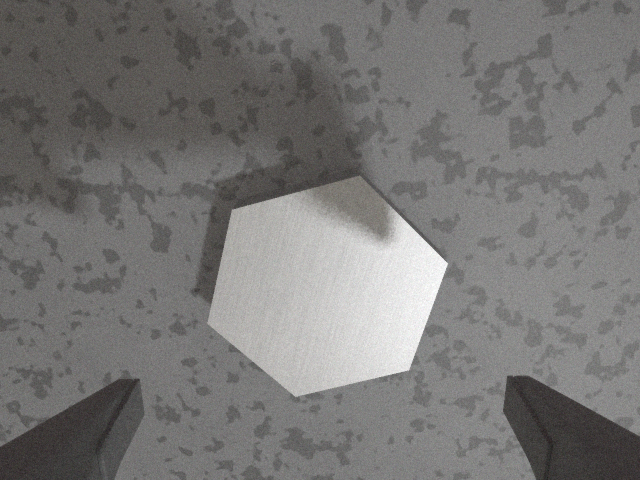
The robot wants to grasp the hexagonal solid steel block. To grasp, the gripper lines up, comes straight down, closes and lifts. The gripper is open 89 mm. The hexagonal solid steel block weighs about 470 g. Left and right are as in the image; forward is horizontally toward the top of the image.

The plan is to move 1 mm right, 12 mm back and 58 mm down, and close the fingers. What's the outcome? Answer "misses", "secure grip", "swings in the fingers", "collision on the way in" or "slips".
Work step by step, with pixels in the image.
Open fingertips: (200, 327) and (450, 325)
Their height above the table: 8 mm
Way in: clear.
The fingers overlap it by 5 mm from their tips.
Width at the pads: 75 mm
Once gripped, the pads press on it about 5° from head-on.
Weight: about 470 g
Center of mass: (325, 286), 15 mm horizontally from the middle of where it's gripped
The pads can hold that.
Answer: secure grip

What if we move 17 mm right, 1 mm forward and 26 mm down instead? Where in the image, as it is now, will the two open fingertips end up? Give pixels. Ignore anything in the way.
(230, 341) and (536, 338)

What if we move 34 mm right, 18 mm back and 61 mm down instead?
(292, 337) and (535, 335)
